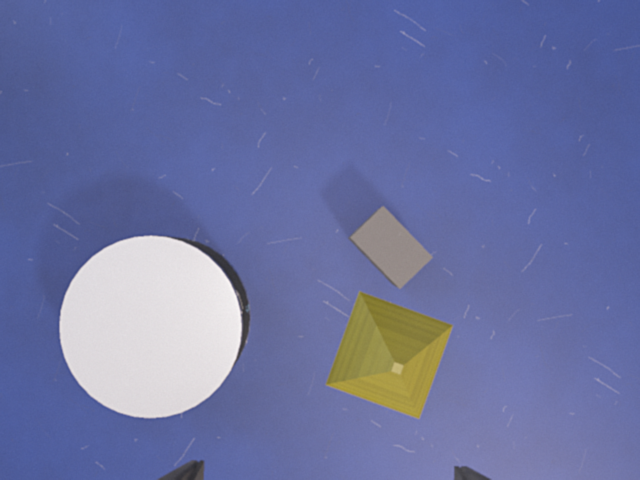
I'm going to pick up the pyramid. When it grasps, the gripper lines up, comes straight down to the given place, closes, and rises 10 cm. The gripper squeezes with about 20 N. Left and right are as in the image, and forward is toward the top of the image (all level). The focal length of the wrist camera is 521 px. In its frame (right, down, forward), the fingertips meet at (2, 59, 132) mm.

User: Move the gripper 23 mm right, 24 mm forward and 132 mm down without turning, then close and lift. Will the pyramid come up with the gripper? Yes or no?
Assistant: No
